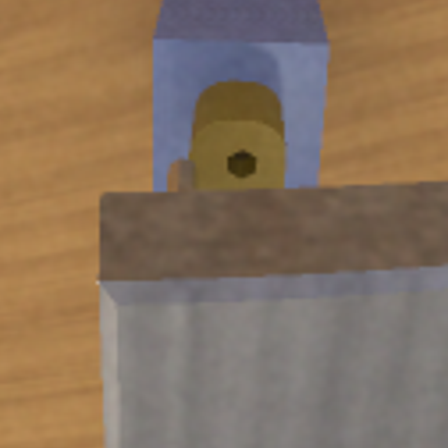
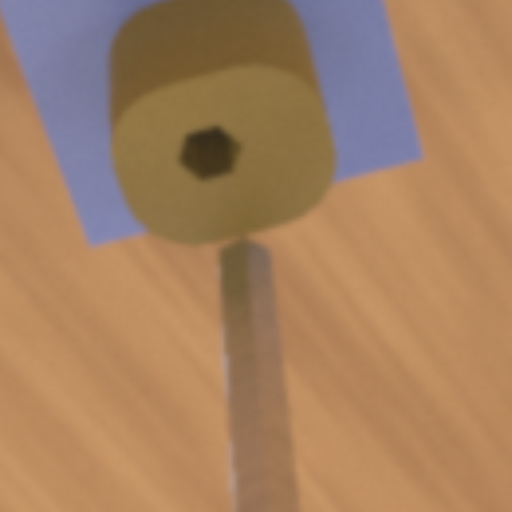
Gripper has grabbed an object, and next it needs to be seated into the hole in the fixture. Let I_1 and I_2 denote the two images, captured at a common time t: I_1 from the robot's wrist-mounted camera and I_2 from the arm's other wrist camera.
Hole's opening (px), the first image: [242, 164]
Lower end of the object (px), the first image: [183, 169]
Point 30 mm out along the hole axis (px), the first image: [240, 259]
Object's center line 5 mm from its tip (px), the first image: [182, 183]
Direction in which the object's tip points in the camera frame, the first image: [0.09, -0.36, 0.93]
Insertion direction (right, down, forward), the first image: [0.13, -0.38, 0.91]
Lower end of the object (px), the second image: [243, 259]
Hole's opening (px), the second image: [209, 153]
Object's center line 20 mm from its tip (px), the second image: [255, 390]
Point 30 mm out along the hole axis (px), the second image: [234, 356]
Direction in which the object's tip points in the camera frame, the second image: [0.00, -0.47, 0.88]
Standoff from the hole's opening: 0.25 cm
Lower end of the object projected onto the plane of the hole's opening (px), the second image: [241, 244]
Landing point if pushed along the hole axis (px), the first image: [184, 163]

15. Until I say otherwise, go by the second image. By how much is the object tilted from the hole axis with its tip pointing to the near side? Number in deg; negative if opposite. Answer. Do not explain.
-2

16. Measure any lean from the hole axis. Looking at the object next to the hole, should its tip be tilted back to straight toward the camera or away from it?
Its tip should be tilted back toward the camera.

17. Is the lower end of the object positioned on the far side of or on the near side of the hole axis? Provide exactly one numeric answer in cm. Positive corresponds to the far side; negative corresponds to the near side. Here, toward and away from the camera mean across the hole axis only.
1.04

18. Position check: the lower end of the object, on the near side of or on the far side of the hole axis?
Far side

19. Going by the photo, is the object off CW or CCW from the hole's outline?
It's off 12° CCW.

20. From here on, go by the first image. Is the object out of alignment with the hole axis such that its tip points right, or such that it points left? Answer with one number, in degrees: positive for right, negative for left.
-2
